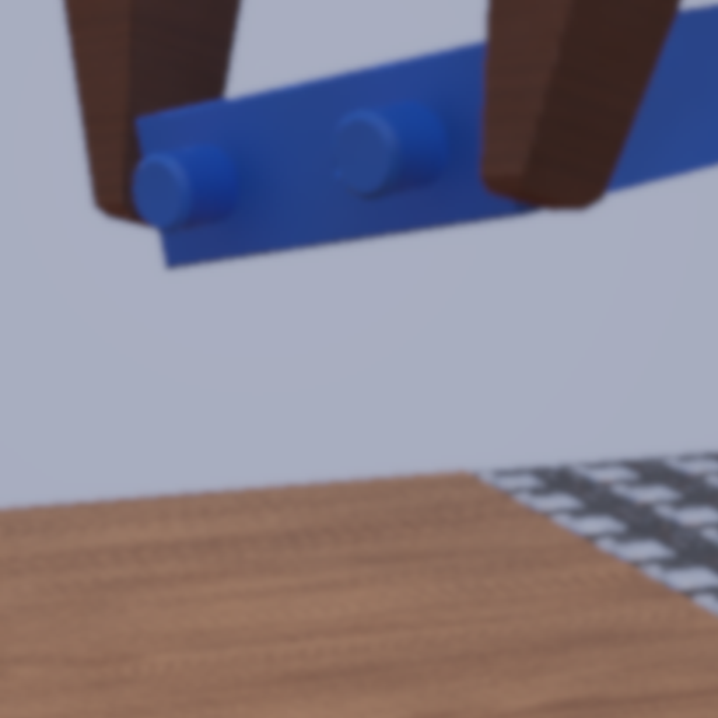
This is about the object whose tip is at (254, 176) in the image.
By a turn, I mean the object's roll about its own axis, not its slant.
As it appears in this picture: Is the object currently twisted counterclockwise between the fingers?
Yes

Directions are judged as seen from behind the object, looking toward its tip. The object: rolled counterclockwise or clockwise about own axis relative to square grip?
Clockwise

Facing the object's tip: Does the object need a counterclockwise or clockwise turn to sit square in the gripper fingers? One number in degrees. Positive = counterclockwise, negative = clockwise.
-4.1

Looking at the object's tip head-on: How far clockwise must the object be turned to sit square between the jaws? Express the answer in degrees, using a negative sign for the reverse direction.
4.1

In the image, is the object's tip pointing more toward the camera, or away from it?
Toward
